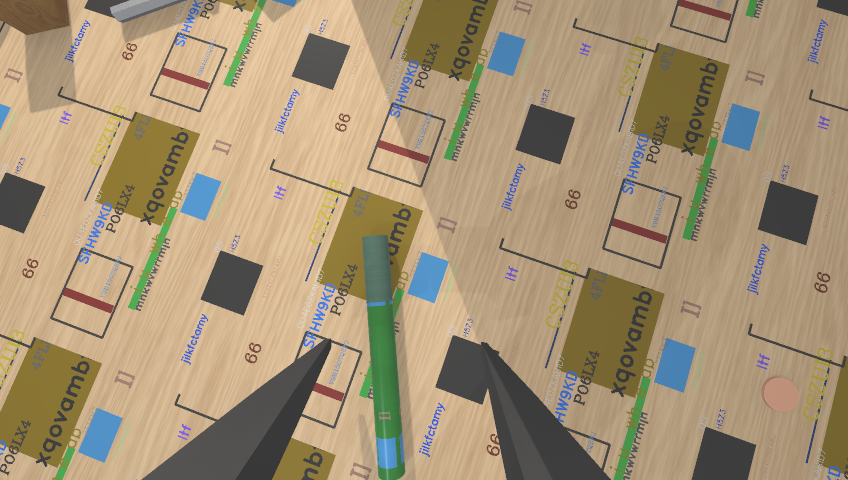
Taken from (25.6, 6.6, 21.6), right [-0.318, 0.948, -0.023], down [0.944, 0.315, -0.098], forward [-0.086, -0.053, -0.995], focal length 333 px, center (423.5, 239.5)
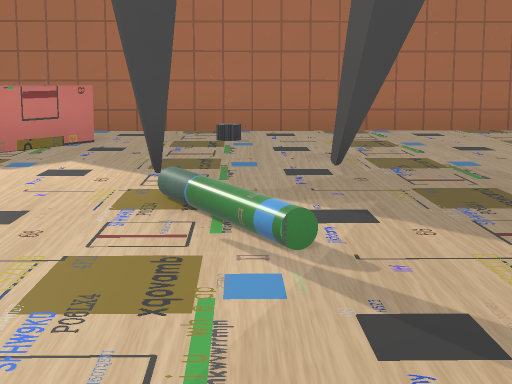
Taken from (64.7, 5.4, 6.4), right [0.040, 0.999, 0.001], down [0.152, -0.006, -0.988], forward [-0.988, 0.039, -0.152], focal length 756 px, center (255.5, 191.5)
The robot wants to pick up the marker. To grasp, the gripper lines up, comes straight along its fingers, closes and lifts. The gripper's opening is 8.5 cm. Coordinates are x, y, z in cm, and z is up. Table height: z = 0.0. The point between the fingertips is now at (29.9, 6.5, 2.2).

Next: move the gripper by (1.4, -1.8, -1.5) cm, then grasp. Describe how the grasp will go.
It's held firmly, and lifts cleanly.

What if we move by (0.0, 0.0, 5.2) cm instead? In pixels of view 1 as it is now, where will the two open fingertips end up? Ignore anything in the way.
(293, 368) and (499, 373)

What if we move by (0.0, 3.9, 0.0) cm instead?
(396, 365) and (548, 369)

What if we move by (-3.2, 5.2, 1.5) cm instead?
(435, 321) and (599, 325)

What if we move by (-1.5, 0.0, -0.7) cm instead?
(343, 314) and (486, 317)
